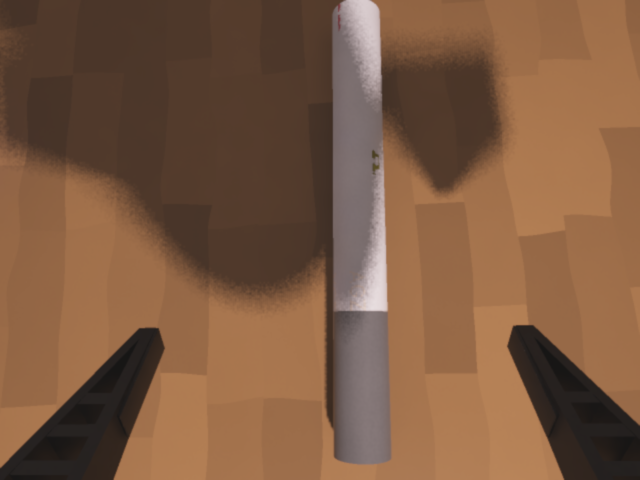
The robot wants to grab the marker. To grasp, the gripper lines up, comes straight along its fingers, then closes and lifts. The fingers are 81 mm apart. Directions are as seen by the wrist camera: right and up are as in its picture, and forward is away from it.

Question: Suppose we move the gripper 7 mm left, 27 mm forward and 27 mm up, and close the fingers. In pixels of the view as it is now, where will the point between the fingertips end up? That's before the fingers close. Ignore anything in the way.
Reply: (308, 224)

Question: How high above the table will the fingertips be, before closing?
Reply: 16 mm

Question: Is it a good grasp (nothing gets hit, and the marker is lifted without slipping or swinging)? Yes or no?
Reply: No
